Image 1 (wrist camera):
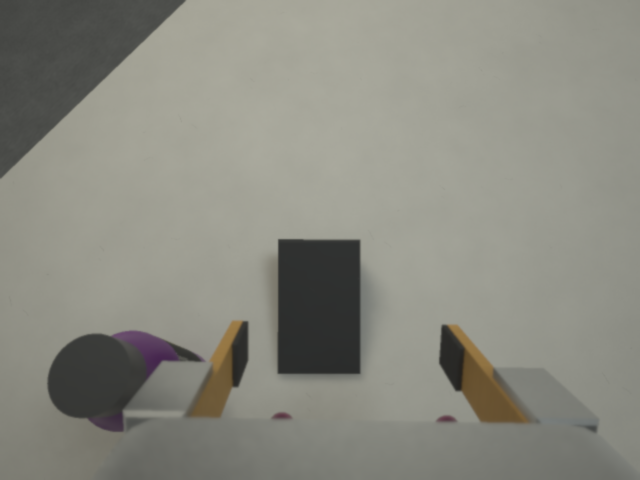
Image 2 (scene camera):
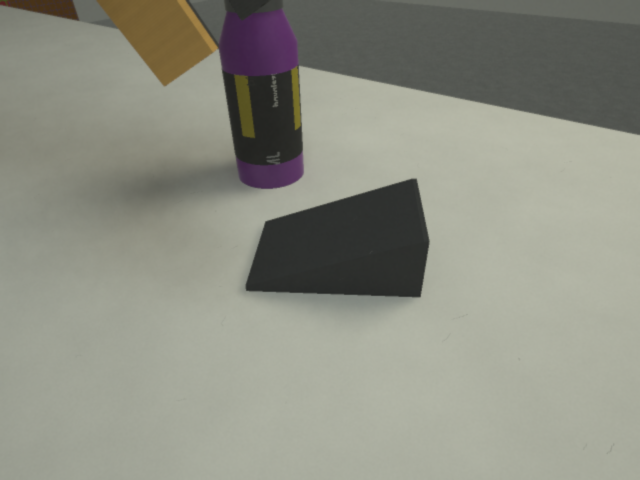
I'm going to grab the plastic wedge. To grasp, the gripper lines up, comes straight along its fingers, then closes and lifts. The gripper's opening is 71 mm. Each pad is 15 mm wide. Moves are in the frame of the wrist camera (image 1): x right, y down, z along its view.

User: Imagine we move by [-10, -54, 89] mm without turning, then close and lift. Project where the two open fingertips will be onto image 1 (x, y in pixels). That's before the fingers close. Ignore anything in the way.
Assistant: [256, 210] and [380, 212]

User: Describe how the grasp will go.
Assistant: The fingers miss it, and close on air.

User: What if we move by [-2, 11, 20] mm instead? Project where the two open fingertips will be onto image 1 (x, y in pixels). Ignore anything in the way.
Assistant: [252, 355] and [423, 358]

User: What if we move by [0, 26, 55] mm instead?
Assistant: [266, 367] and [409, 369]

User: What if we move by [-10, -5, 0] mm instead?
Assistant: [220, 327] and [411, 331]

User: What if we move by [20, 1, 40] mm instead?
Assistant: [305, 322] and [459, 325]

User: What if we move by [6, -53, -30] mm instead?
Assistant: [252, 189] and [485, 193]

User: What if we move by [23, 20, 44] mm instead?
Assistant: [313, 362] and [464, 365]

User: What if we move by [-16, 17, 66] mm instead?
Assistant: [237, 344] and [374, 346]

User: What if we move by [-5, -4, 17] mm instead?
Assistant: [244, 322] and [417, 325]
